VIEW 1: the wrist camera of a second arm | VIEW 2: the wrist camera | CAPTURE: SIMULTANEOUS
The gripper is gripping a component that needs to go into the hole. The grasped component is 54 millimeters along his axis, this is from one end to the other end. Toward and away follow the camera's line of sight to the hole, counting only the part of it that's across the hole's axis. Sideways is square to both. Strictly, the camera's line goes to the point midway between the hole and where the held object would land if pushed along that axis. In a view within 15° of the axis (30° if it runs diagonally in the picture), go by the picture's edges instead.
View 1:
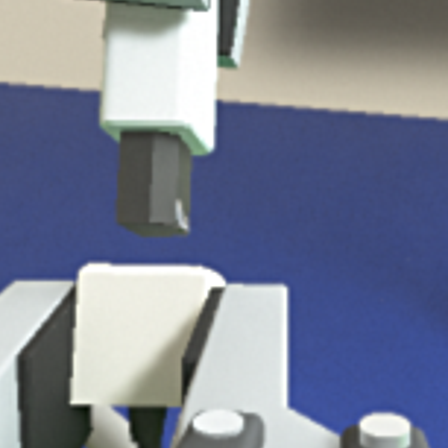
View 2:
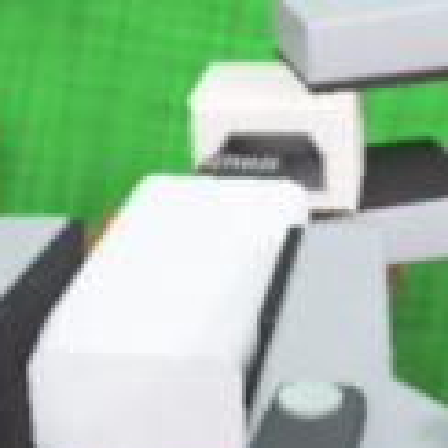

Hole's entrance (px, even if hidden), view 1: (154, 270)
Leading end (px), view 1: (155, 230)
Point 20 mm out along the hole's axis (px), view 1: (160, 136)
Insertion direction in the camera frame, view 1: [-0.02, 0.99, -0.17]
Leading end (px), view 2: (244, 184)
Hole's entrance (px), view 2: (270, 163)
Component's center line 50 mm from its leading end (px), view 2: (149, 386)
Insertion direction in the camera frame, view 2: [0.03, -0.30, 0.95]
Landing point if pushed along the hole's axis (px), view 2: (251, 167)
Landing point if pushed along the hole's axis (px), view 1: (153, 271)
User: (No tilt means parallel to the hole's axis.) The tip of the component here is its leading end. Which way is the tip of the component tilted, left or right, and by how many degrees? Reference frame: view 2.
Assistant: Right, 2 degrees
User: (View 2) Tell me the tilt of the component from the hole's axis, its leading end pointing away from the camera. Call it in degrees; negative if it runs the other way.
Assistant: -1
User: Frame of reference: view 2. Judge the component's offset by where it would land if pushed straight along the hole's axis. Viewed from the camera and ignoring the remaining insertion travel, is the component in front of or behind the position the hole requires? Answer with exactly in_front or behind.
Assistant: behind
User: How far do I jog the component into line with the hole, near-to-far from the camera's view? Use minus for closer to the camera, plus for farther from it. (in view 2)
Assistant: -2 mm
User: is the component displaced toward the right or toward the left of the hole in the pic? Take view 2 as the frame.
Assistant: toward the left
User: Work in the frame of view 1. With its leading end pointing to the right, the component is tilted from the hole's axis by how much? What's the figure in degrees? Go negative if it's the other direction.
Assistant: 0
